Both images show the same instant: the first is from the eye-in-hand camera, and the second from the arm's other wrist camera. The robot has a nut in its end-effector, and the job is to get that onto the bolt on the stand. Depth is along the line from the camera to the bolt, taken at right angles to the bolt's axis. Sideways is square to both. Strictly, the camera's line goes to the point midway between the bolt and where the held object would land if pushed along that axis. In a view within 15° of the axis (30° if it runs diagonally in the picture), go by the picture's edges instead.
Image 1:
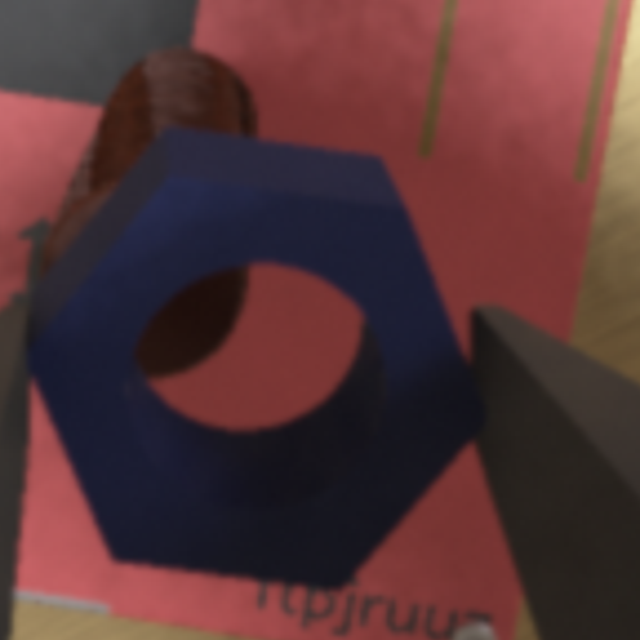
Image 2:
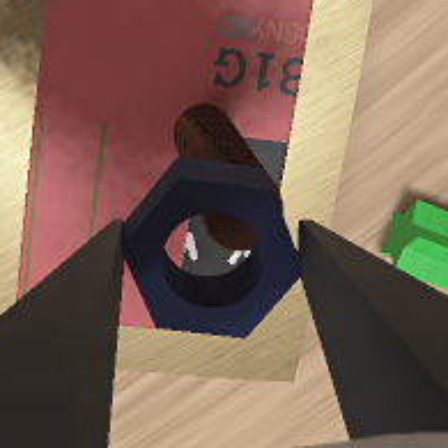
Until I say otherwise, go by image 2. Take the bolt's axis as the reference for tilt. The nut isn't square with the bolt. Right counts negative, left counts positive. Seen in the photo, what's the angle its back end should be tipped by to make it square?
-3°
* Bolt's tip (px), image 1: (142, 282)
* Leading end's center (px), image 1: (244, 318)
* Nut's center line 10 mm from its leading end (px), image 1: (251, 358)
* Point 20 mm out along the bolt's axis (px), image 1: (127, 348)
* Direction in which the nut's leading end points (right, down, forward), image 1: [0.00, -0.20, 0.98]
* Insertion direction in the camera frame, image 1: [0.07, -0.16, 0.98]
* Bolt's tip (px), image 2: (243, 214)
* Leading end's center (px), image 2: (208, 233)
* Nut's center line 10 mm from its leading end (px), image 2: (211, 249)
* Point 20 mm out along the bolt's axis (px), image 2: (259, 246)
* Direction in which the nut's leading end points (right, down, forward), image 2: [0.00, -0.20, 0.98]
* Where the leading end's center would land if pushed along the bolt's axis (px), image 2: (202, 215)
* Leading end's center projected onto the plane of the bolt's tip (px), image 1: (246, 283)
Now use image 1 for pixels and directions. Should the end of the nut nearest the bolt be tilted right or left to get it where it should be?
right
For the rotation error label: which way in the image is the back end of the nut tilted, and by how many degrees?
Right, 4°
